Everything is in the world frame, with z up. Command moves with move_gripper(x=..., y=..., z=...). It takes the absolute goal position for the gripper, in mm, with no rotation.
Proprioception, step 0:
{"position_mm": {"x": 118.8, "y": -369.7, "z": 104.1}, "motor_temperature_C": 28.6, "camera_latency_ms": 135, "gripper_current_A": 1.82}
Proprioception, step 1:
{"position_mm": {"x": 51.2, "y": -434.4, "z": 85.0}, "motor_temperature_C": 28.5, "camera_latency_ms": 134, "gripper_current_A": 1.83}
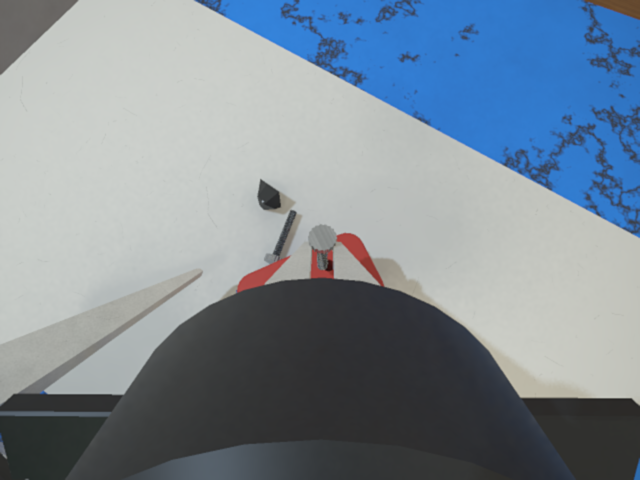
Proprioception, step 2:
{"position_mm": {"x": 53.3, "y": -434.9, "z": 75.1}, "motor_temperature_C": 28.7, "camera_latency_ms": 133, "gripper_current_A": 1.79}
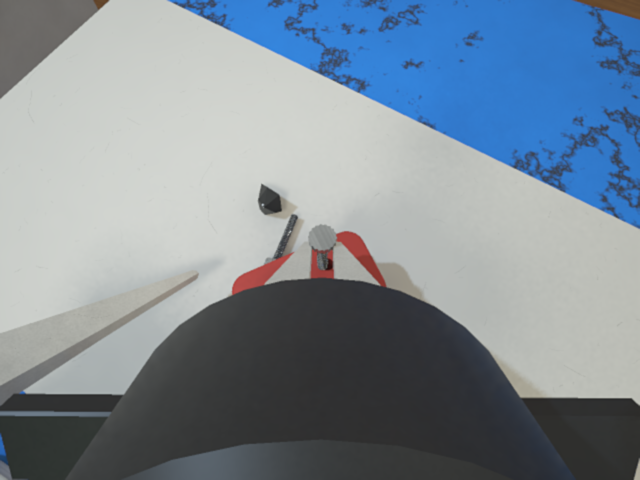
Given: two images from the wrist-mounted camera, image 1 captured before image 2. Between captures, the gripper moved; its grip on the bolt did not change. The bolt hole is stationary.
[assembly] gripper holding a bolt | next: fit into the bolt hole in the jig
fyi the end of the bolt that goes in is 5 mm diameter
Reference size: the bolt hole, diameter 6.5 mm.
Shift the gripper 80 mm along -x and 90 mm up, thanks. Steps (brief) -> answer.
Now at {"x": 53.3, "y": -434.9, "z": 75.1}
Move by {"x": -80.0, "y": 0.0, "z": 90.0}
x: 53.3 - 80.0 = -26.7
y: -434.9 + 0.0 = -434.9
z: 75.1 + 90.0 = 165.1
Final answer: move_gripper(x=-26.7, y=-434.9, z=165.1)
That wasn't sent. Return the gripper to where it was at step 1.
move_gripper(x=51.2, y=-434.4, z=85.0)
